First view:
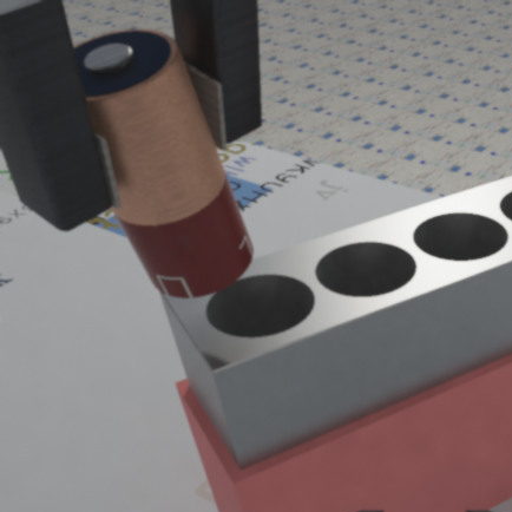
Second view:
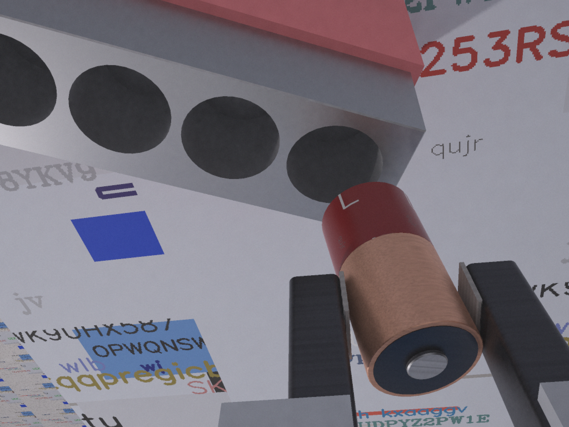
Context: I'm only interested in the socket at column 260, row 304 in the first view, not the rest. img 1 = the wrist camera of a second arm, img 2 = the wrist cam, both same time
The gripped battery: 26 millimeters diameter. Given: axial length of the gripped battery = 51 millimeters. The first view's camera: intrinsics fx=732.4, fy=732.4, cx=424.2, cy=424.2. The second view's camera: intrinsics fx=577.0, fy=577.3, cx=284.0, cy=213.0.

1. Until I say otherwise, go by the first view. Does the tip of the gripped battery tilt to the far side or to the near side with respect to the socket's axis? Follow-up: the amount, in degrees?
Far side, 8°

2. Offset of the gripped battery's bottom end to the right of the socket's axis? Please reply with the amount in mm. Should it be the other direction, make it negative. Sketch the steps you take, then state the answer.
Tip at (202, 261), socket at (260, 304)
Gap along the axis ≈ 14.0 mm
Pushed straight in, it lands at (214, 308)
Its miss has a component of 46.1 px left
Scale that way ≈ 3.94 px/mm
Offset = 46.1 / 3.94 = 11.7 mm
So: -11.7

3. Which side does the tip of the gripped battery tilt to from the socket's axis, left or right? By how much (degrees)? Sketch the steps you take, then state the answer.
Tip at (202, 261)
50 mm back along its center line: (110, 62)
If it were straight, that would be at (144, 42)
The difference has a component of 36.6 px left
At about 5.37 px/mm, that's 36.6 / 5.37 = 6.8 mm
Its tail end leans asin(6.8 / 50) = 8° that way, so its tip points right
So: Right, 8°

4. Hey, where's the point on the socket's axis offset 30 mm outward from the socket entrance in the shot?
(238, 197)

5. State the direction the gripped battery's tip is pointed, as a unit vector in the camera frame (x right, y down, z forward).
[0.10, 0.58, 0.81]

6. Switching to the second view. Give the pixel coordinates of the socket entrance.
(334, 166)

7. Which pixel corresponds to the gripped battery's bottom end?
(366, 218)

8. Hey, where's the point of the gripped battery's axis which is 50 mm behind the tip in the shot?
(425, 362)

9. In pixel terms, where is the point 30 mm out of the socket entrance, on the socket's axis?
(337, 237)

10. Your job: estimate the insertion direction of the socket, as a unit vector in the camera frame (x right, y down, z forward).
[0.04, -0.66, 0.75]

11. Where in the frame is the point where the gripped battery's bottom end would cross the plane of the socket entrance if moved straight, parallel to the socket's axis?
(363, 187)
